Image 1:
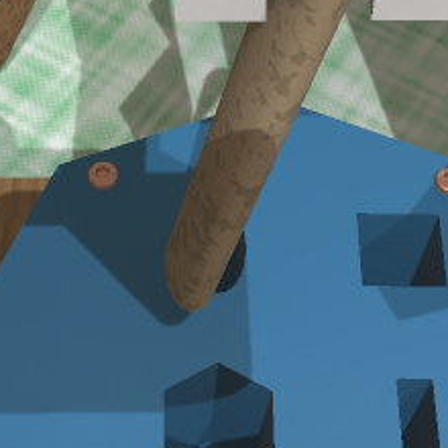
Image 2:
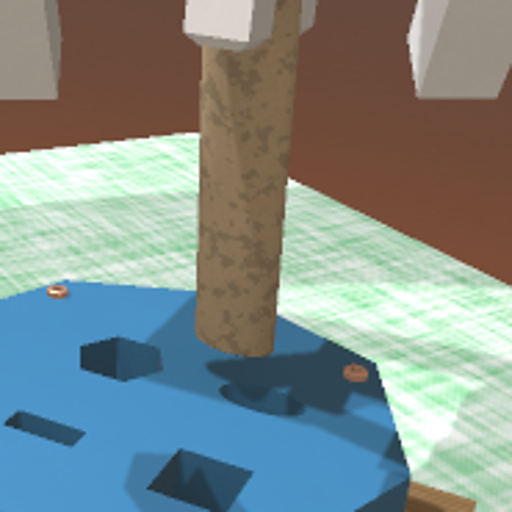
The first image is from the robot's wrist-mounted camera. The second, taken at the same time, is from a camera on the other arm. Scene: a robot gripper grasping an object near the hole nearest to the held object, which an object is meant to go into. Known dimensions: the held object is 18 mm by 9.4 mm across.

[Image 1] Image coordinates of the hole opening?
(216, 246)
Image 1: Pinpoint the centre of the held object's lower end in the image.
(191, 266)
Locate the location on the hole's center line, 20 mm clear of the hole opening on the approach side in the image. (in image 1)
(222, 186)
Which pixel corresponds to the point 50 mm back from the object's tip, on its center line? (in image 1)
(264, 89)
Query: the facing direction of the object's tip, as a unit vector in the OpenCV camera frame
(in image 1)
[-0.20, 0.48, 0.85]
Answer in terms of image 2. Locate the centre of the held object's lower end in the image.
(233, 342)
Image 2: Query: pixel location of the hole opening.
(261, 399)
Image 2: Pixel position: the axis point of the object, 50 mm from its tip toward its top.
(245, 129)
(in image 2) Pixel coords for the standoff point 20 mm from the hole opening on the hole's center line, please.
(273, 315)
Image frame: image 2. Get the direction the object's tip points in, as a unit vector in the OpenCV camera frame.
[0.01, 0.82, 0.57]
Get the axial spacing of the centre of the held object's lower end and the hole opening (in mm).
8.9 mm
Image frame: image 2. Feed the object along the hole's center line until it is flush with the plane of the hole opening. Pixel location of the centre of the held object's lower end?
(229, 378)
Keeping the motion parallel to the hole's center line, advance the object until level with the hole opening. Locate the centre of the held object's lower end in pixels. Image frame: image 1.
(189, 291)
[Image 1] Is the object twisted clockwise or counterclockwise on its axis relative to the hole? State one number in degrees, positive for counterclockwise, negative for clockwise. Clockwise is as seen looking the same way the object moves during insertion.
-1
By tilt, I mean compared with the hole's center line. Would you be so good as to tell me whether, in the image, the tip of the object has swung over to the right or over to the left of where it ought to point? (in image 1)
It has swung 10° over to the left.
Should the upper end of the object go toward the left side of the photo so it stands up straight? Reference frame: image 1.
Yes
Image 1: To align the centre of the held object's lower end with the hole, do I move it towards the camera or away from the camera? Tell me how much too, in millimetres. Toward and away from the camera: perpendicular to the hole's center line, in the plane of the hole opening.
Away, 9.6 mm
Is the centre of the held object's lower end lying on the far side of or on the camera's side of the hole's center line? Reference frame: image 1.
Camera's side
